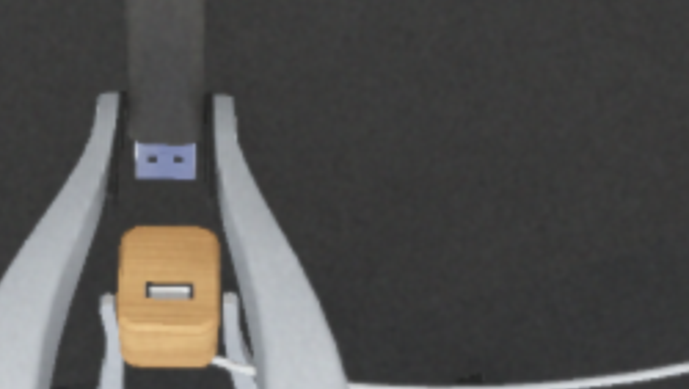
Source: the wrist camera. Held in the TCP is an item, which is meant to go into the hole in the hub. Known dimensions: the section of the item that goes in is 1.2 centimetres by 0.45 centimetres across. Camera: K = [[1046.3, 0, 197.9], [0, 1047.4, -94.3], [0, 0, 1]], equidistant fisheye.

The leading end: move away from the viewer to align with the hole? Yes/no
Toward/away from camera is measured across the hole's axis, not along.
Yes

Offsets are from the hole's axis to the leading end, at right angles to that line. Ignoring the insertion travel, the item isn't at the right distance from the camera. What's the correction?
Move it farther from the camera.

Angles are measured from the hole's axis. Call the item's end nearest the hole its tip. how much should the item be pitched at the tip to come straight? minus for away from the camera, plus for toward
-8°

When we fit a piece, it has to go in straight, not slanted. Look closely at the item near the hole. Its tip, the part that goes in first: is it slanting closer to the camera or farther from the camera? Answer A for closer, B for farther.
A

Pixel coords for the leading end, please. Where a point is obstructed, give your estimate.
[165, 171]

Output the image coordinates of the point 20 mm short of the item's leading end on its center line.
[166, 98]

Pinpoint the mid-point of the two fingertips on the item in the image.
[166, 102]

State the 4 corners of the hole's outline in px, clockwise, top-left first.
[145, 281], [194, 282], [194, 299], [144, 298]

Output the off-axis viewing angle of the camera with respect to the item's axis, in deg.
44

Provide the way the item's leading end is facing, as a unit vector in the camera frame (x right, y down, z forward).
[-0.02, 0.86, 0.52]

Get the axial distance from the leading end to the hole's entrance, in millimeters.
61.6

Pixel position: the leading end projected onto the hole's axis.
[170, 141]

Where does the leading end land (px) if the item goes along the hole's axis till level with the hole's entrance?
[166, 317]
